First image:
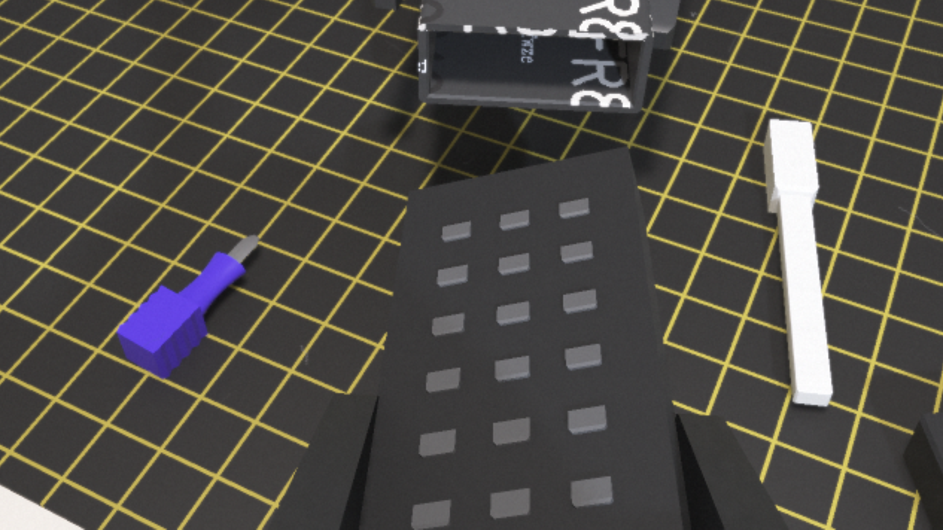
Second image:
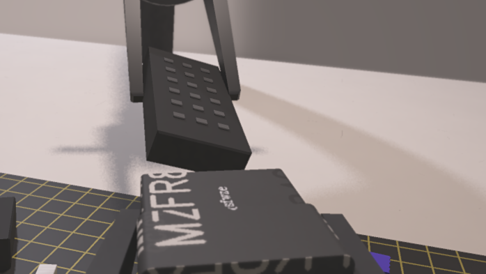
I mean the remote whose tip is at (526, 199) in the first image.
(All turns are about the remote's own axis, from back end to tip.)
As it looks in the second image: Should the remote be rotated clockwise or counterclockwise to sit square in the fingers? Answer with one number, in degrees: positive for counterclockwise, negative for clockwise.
17.4

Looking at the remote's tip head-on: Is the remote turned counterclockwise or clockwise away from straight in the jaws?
clockwise

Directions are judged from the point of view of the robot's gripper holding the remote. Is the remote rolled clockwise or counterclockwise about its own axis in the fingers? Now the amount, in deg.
counterclockwise, 17.4°

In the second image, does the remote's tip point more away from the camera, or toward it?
toward

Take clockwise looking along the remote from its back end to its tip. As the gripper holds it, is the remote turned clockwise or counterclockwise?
counterclockwise
